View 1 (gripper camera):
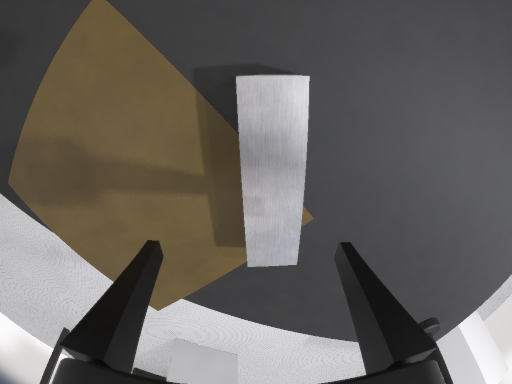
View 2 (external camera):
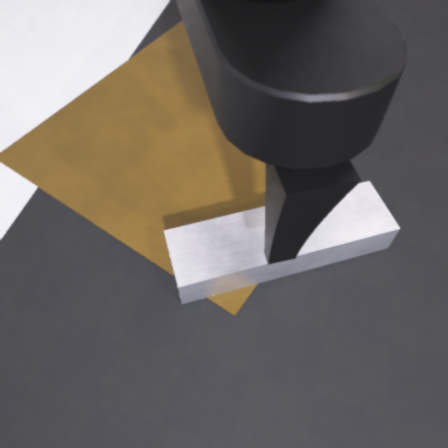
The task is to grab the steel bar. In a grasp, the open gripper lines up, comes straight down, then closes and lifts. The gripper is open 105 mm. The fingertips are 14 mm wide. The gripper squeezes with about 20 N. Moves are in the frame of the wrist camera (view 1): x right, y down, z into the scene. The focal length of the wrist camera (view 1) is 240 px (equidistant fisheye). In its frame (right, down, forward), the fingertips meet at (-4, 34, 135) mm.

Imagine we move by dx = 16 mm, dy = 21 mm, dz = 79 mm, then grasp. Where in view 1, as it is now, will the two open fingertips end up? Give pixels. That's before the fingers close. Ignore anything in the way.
(211, 251) and (324, 250)

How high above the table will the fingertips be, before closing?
6 mm

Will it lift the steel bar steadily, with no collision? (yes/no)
no

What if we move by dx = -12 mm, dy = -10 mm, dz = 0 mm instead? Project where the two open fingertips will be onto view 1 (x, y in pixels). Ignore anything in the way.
(142, 230) and (318, 233)

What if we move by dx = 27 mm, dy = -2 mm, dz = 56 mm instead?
(218, 232) and (344, 231)

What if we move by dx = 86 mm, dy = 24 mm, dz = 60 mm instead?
(291, 261) and (396, 254)

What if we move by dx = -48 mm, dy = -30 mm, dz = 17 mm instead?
(109, 197) and (256, 199)

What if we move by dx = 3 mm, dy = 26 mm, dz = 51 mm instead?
(190, 265) and (318, 266)

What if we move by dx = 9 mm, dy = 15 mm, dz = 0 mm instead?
(176, 273) and (347, 273)

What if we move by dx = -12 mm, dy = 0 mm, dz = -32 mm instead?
(117, 260) and (334, 266)
